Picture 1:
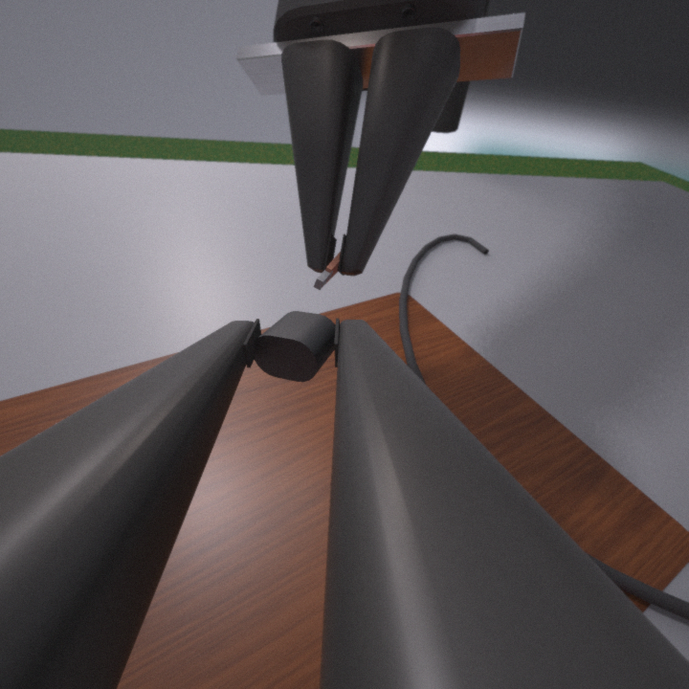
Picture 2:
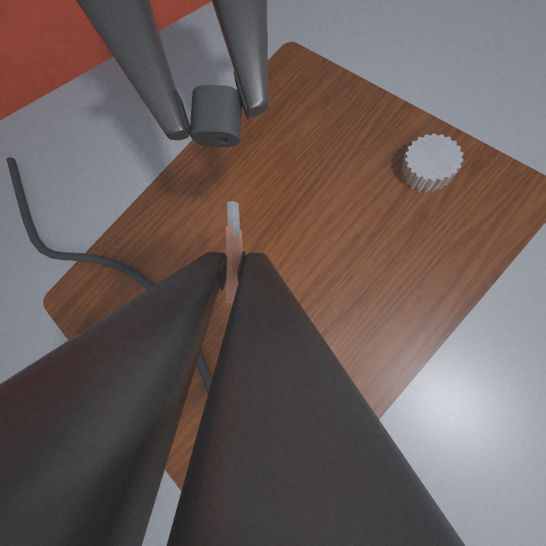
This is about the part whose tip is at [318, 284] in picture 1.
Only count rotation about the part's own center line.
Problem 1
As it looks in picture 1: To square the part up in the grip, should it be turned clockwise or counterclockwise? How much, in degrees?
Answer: Counterclockwise, 25 degrees
